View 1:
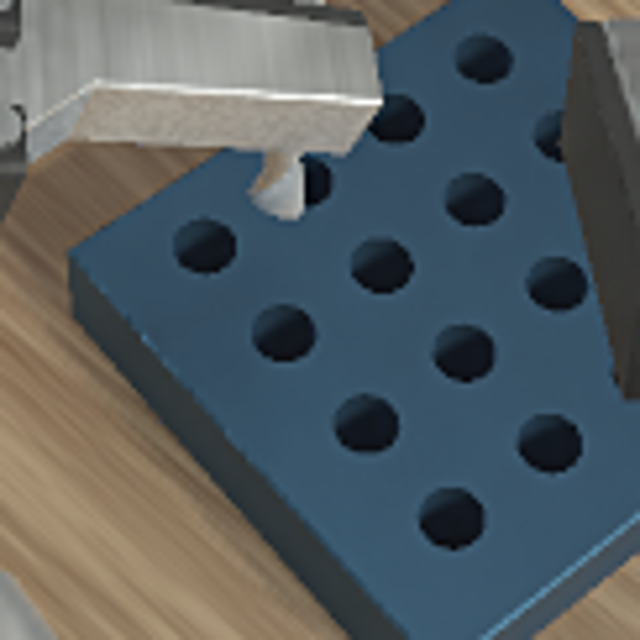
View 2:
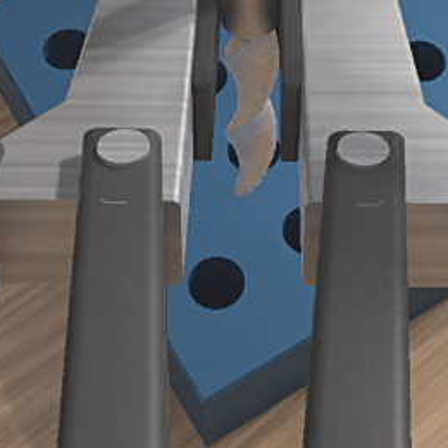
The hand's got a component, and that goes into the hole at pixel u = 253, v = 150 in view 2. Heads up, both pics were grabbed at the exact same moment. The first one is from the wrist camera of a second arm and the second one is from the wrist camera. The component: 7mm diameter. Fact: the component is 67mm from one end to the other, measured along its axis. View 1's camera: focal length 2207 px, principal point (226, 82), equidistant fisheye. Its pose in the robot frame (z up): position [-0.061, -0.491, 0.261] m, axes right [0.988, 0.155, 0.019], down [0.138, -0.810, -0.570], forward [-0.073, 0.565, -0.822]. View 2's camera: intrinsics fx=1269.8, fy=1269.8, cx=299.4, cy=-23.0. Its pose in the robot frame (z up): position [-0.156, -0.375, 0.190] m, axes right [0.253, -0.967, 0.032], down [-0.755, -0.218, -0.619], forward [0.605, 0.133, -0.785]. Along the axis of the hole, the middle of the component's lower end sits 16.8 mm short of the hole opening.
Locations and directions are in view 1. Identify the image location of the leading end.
(275, 204)
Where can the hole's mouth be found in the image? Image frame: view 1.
(381, 265)
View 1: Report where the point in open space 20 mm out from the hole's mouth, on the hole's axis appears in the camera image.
(394, 182)
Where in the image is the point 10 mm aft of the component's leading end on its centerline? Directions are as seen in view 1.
(279, 158)
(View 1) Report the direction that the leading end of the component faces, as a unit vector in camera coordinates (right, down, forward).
[-0.02, 0.57, 0.82]
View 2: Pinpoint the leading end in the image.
(250, 177)
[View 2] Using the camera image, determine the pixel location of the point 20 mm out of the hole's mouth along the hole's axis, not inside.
(254, 78)
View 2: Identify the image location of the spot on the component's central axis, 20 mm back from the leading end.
(250, 97)
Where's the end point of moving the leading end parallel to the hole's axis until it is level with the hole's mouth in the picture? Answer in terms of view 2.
(250, 233)
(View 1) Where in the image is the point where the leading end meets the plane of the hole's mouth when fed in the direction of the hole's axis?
(270, 273)
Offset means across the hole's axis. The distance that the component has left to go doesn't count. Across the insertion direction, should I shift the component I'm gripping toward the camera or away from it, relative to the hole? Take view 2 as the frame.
I should shift it away from the camera.
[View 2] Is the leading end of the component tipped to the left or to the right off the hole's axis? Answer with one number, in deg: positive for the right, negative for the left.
0
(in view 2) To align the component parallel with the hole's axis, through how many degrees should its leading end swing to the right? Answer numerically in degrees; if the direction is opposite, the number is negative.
0
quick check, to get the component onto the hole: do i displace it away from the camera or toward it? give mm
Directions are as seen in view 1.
away from the camera, 3.0 mm
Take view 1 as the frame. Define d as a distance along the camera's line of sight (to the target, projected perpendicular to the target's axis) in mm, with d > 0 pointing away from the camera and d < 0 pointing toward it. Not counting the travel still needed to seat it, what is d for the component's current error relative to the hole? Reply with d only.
-3.0
